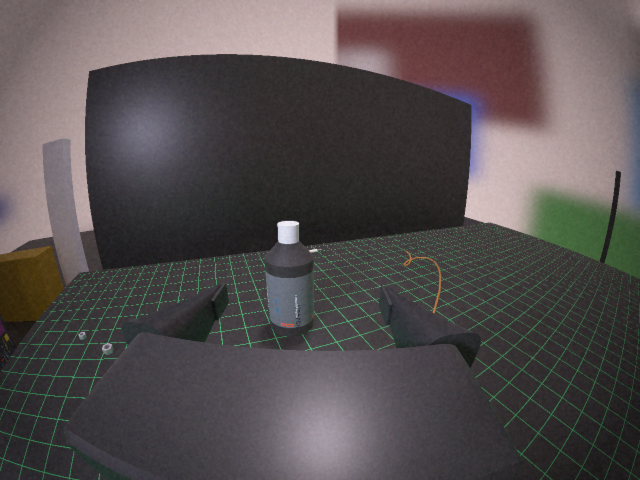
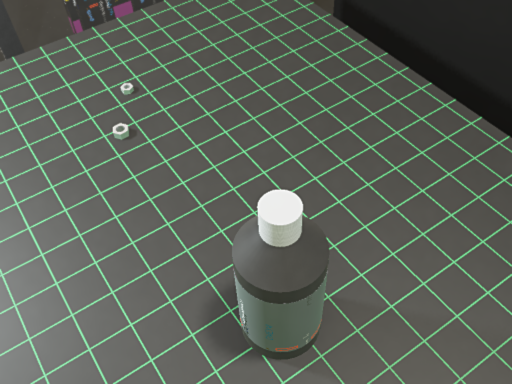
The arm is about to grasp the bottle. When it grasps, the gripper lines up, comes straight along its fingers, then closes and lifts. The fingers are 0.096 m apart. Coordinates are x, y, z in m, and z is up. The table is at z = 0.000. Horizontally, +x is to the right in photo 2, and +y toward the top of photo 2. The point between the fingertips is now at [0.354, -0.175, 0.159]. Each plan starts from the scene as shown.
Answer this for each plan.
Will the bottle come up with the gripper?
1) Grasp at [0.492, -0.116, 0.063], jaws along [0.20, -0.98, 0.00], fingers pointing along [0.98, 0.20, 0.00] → No
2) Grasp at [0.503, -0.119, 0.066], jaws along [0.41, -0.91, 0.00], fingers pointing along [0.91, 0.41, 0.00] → No
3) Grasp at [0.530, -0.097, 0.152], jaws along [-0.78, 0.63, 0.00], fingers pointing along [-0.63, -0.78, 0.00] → No
